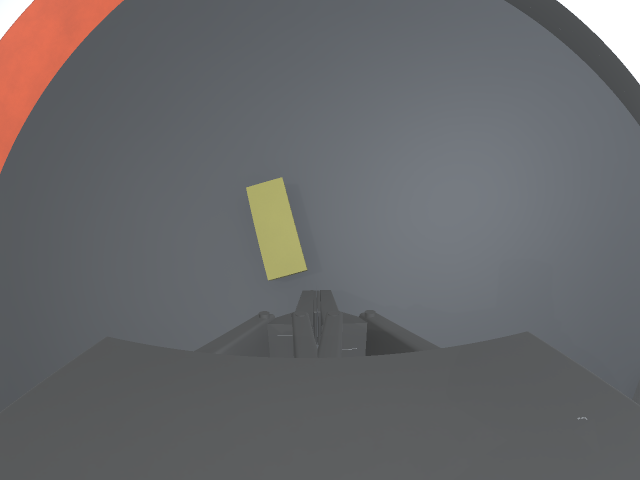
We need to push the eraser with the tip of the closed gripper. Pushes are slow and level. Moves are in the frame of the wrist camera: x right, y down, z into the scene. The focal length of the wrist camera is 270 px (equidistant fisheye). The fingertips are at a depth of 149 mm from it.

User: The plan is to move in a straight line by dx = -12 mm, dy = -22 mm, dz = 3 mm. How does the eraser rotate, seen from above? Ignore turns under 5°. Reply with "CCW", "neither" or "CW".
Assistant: neither
